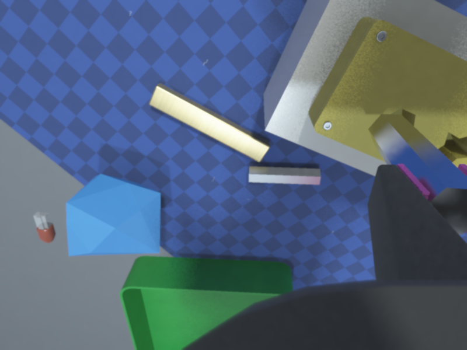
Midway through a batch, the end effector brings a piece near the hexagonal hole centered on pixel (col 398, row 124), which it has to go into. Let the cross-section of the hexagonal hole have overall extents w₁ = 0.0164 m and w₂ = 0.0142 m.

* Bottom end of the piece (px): x=387, y=130
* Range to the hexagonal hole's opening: 17.1 cm
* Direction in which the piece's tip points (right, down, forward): [0.15, -0.47, 0.87]
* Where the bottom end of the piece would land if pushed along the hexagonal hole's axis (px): x=371, y=112
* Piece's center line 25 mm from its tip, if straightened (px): x=413, y=157
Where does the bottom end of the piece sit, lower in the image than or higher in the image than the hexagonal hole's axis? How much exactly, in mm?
5.6 mm higher
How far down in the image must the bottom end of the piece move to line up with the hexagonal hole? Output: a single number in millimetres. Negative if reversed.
5.6
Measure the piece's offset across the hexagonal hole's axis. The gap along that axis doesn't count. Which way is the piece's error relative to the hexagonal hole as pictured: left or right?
Left
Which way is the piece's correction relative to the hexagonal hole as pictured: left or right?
Right
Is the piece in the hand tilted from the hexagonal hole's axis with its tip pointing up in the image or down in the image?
Down
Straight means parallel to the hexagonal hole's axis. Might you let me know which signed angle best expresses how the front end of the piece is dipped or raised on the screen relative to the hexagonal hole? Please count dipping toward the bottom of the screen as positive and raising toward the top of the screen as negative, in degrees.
+2°
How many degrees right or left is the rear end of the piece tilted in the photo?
5° left.
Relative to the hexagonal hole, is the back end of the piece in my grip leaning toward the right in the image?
No
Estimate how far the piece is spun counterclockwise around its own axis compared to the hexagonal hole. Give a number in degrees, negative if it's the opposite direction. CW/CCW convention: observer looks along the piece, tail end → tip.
22
